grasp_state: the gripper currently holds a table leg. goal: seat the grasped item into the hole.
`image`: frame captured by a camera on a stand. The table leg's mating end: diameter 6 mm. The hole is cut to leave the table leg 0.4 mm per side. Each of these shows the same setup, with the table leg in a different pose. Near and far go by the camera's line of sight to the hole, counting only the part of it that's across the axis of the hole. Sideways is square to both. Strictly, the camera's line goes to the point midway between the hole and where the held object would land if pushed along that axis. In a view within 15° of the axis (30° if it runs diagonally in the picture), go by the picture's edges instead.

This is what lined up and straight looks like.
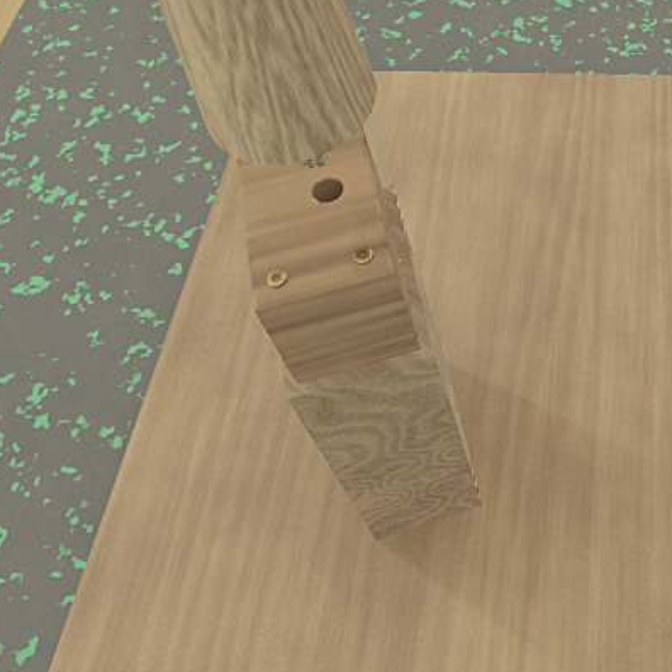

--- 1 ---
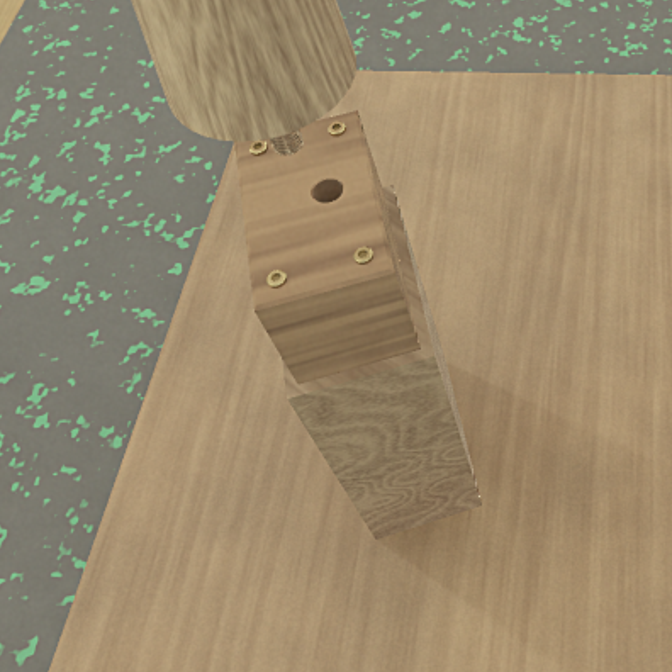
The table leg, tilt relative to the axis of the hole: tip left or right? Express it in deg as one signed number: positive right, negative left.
-2
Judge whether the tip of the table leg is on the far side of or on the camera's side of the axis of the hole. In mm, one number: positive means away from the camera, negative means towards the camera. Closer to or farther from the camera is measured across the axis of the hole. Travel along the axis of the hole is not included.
-7.9
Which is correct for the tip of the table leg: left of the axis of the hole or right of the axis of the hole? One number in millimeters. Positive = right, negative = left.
-3.9
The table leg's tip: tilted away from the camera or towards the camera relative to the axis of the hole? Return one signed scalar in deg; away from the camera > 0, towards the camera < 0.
-2

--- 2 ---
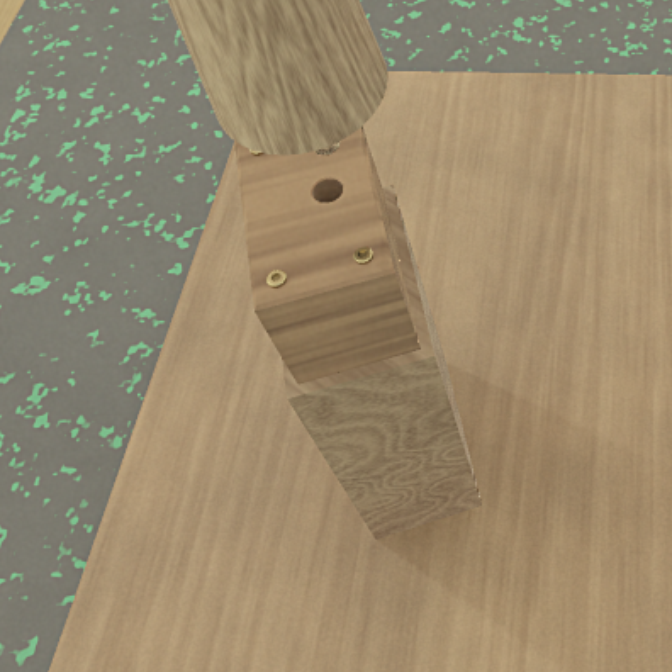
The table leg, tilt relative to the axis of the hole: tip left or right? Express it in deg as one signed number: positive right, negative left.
+2
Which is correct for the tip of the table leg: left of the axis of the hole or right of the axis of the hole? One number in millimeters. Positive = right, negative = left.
+3.2
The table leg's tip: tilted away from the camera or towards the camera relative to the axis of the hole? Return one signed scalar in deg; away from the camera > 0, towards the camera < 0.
+2

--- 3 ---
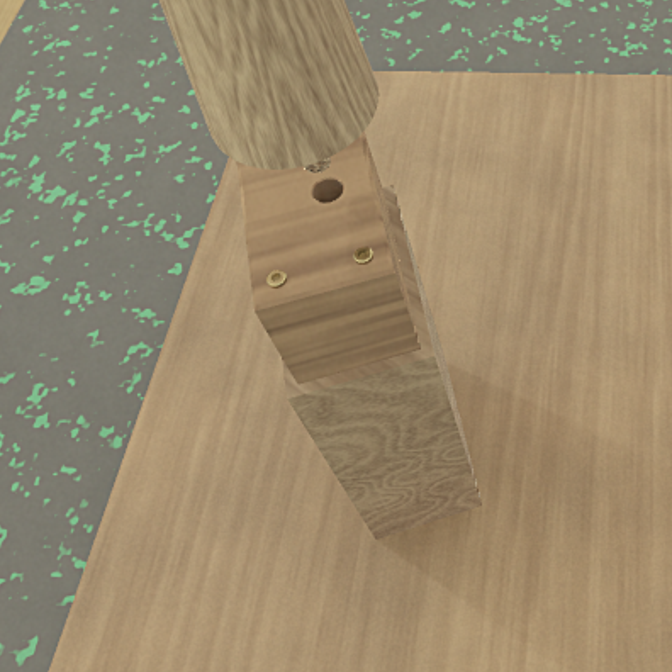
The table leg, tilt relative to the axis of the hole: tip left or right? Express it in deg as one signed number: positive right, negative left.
0
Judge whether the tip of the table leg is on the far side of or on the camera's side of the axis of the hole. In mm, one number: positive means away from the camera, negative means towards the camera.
-0.3
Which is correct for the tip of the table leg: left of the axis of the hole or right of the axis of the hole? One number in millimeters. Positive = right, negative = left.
+0.1
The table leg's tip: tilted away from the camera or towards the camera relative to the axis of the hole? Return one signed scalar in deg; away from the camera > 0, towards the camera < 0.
0

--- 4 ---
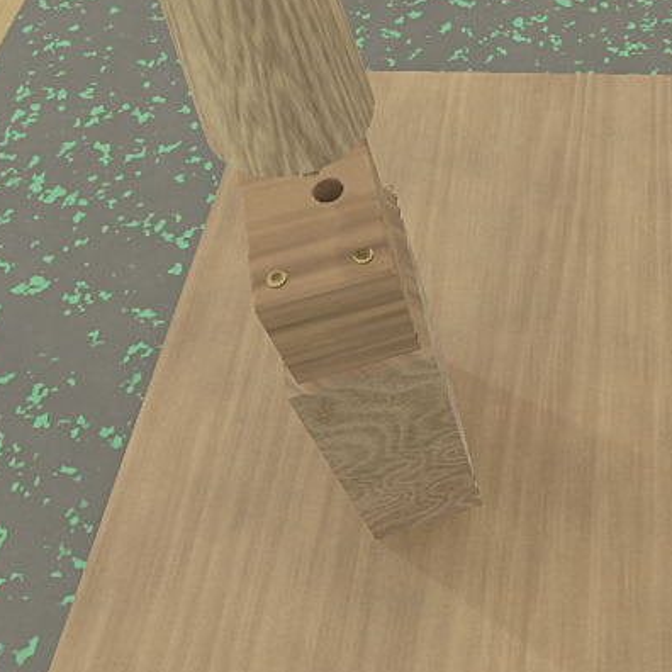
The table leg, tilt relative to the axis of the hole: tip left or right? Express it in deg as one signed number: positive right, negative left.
-2
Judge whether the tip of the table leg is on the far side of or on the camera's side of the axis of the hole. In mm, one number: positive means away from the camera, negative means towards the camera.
+1.3
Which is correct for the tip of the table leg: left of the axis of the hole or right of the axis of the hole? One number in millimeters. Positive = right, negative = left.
-1.7
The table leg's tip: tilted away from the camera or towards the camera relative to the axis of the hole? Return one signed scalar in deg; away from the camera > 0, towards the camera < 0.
+3

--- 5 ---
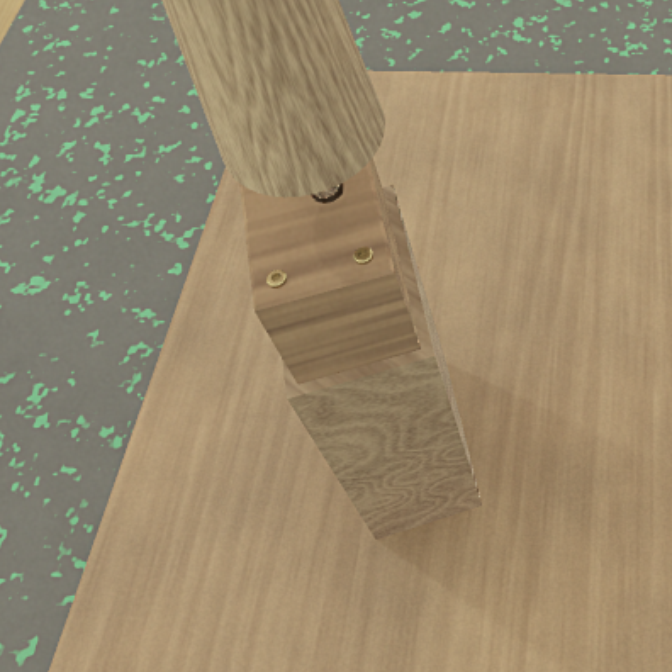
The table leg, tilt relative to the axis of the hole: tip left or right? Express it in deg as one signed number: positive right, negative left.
0
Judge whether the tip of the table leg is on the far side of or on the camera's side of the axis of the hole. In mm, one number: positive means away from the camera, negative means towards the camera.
+0.2
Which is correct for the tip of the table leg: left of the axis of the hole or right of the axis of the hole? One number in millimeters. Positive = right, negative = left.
-0.2
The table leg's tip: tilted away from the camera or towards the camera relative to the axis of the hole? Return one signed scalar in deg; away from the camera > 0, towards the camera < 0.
0

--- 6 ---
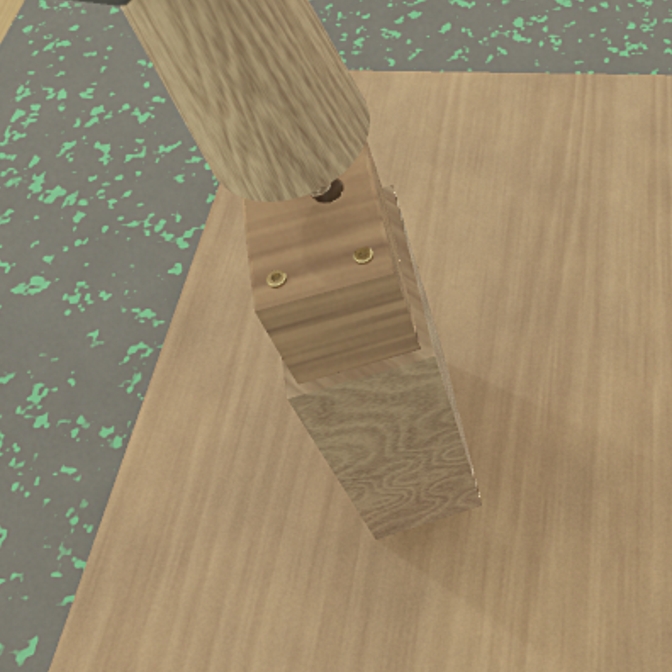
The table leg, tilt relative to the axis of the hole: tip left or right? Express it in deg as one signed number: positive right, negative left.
+5
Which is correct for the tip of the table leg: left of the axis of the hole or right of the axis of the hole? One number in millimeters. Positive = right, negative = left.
-1.4
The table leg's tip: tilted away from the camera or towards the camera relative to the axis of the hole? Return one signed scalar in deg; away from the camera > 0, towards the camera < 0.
+1
